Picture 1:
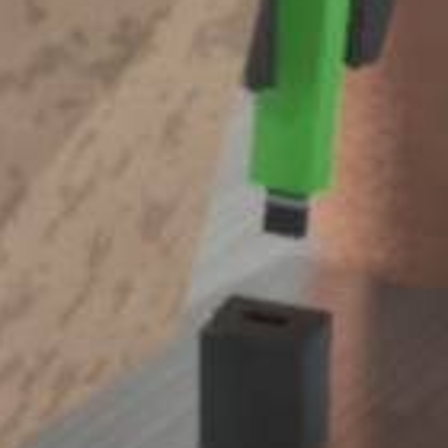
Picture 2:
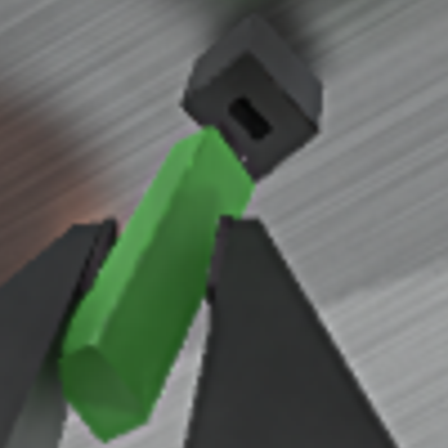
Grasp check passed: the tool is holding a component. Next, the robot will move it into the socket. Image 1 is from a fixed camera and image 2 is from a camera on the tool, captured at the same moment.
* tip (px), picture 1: (284, 234)
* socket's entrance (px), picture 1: (265, 318)
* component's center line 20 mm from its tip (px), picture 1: (300, 52)
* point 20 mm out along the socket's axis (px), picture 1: (268, 150)
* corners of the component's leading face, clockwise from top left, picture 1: (260, 232), (269, 228), (308, 237), (299, 240)
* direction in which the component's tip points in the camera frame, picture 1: [-0.06, 0.95, 0.30]
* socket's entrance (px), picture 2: (249, 119)
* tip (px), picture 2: (227, 142)
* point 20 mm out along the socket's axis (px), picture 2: (234, 187)
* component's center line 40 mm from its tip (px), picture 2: (108, 373)
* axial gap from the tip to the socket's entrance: 10.2 mm
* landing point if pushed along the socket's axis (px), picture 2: (235, 109)
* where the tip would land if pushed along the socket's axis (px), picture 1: (282, 319)
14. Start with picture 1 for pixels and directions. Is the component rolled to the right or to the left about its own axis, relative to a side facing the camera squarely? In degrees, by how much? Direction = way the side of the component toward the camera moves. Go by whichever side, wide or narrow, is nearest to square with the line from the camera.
Hard to tell from this view: probably between 51° left and 17° left. A closer look or another angle would help.
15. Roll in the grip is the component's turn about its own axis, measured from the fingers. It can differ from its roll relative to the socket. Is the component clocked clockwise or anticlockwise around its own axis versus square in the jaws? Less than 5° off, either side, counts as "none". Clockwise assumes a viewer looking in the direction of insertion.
anticlockwise
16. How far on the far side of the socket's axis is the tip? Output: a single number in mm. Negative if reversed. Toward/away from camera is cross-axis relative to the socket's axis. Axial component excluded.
-0.1
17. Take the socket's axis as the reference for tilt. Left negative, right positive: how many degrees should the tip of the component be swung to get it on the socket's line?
4°
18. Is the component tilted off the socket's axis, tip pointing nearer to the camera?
yes
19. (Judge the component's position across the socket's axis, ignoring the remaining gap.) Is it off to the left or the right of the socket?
right
